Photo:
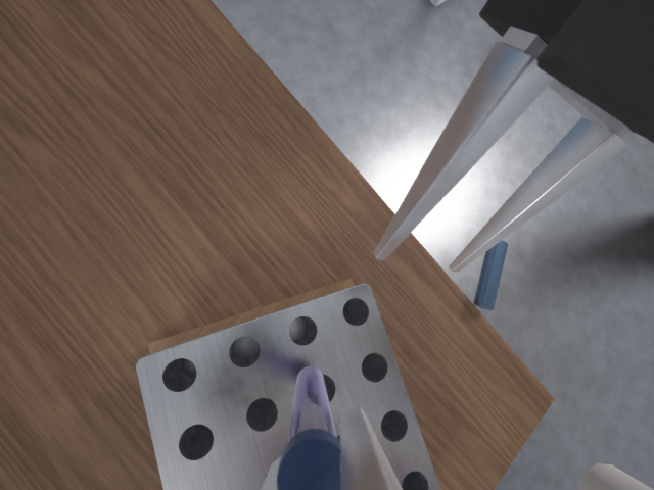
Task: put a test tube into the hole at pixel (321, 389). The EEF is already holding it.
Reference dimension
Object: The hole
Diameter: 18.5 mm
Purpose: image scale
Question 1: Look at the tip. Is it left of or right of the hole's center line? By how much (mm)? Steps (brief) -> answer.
Tip at [310, 380], hole at [321, 389]
Gap along the axis ≈ 16.8 mm
Pushed straight in, it lands at [305, 374]
Its miss has a component of 15.8 px left
Scale that way ≈ 1.56 px/mm
Offset = 15.8 / 1.56 = 10.1 mm
=> 10.1 mm left

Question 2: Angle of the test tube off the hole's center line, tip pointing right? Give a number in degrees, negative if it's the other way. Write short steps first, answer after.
Tip at [310, 380]
50 mm back along its center line: [311, 408]
If it were straight, that would be at [330, 403]
The difference has a component of 18.6 px left
At about 2.32 px/mm, that's 18.6 / 2.32 = 8.0 mm
Its tail end leans asin(8.0 / 50) = 9° that way, so its tip points right
=> +9

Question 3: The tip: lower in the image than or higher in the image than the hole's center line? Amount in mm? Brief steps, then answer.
Tip at [310, 380], hole at [321, 389]
Gap along the axis ≈ 16.8 mm
Pushed straight in, it lands at [305, 374]
Its miss has a component of 15.7 px up in the image
Scale that way ≈ 1.69 px/mm
Offset = 15.7 / 1.69 = 9.3 mm
=> 9.3 mm higher

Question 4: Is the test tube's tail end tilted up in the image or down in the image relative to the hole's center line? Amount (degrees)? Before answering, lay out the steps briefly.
Tip at [310, 380]
50 mm back along its center line: [311, 408]
If it were straight, that would be at [330, 403]
The difference has a component of 4.5 px down in the image
At about 2.57 px/mm, that's 4.5 / 2.57 = 1.8 mm
Its tail end leans asin(1.8 / 50) = 2° that way, so its tip points up in the image
=> 2 degrees down
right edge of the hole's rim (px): [335, 389]
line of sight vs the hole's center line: 17 degrees
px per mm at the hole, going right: 1.6
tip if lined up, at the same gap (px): [327, 396]
